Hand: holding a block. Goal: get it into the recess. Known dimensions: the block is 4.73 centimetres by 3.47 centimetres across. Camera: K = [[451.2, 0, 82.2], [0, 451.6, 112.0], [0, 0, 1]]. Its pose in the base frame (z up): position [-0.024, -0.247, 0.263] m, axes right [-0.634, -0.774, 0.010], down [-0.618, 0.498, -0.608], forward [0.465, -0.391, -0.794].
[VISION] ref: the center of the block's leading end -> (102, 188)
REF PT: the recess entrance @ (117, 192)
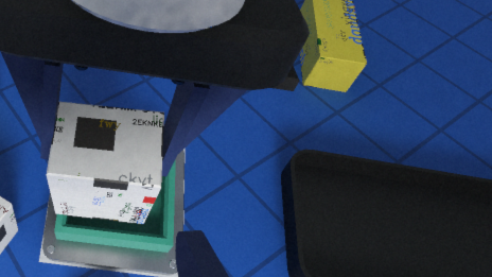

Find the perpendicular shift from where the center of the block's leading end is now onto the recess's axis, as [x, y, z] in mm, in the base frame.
[-5.8, -6.3, 0.1]
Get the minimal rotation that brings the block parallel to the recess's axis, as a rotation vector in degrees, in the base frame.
[0, 0, 0]
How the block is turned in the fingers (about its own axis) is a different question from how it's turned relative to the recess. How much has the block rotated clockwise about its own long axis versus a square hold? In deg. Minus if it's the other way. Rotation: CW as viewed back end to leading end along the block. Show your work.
Across its leading end, its midline runs from (61, 183) to (143, 192)
Square in the fingers, that would run from (61, 183) to (143, 192)
So it's rolled about 0°
=> 0
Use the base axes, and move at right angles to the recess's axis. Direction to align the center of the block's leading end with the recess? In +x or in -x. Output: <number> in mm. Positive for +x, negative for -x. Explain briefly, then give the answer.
Move right ≈ 8.5 mm, along [-0.75, -0.66, -0.01]
Move away from the camera ≈ 0.9 mm, along [0.65, -0.74, 0.18]
x: 8.5 × -0.75 + 0.9 × 0.65 = -5.8 mm
=> -5.8
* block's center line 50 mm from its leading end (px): (105, 154)
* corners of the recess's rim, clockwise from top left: (74, 153), (166, 163), (163, 234), (65, 222)
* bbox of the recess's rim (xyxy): [65, 153, 166, 234]
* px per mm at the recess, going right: 1.8
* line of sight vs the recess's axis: 18 degrees
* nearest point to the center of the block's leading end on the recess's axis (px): (118, 188)
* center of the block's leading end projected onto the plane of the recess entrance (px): (102, 191)
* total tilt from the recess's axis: 0 degrees
